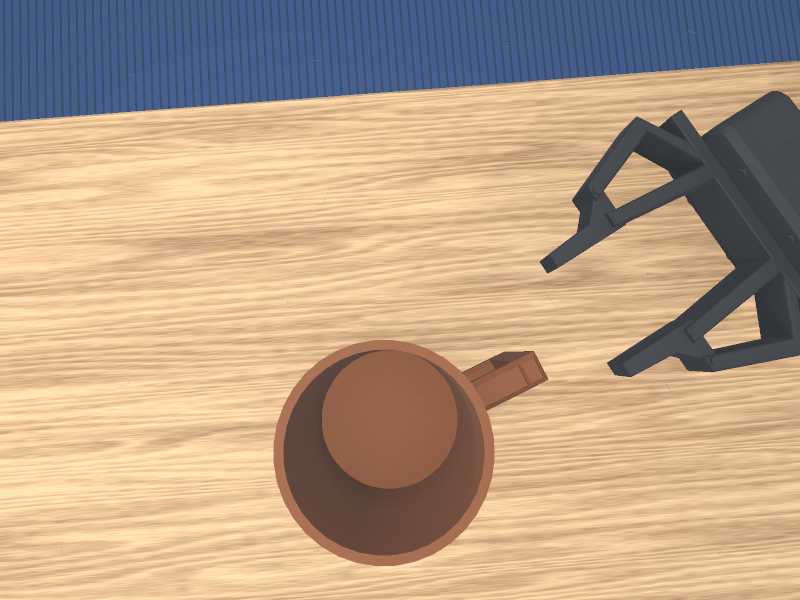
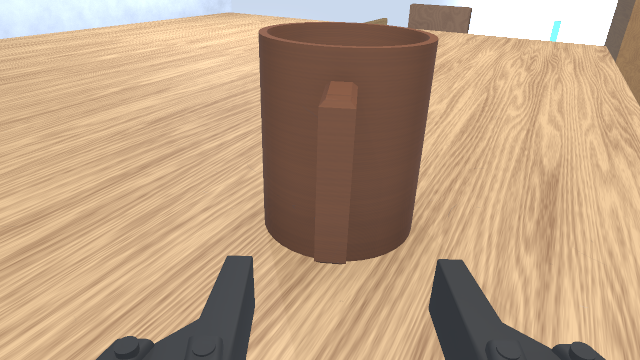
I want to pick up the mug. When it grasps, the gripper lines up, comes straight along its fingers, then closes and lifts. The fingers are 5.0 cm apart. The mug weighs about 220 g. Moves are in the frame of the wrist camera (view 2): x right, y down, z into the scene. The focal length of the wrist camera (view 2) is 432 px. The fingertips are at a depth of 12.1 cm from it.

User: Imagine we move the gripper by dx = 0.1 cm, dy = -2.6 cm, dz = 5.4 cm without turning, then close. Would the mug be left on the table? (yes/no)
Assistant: no
